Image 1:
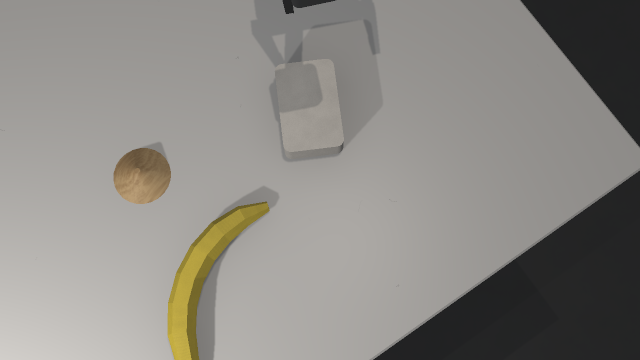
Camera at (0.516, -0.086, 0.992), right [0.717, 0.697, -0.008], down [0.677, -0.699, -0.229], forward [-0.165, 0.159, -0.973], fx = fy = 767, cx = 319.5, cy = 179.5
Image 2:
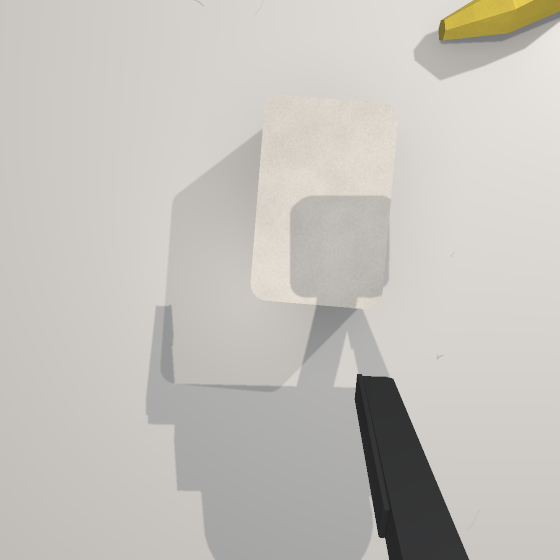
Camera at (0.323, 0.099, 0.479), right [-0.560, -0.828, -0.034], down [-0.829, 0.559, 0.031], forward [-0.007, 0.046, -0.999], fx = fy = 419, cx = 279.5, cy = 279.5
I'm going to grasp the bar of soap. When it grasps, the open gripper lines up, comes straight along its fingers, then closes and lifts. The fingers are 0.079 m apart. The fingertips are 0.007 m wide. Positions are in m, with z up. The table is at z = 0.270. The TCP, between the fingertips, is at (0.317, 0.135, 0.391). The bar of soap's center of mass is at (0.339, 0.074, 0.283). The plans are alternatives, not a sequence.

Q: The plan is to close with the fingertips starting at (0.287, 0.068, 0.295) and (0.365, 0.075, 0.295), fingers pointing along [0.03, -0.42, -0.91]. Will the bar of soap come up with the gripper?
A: No.

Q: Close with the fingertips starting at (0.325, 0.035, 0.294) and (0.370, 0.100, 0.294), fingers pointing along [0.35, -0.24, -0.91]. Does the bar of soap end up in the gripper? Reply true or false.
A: true

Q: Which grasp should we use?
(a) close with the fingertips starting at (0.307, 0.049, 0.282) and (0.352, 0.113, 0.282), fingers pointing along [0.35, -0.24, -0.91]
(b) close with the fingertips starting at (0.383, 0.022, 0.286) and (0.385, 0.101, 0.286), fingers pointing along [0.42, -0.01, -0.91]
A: (a)
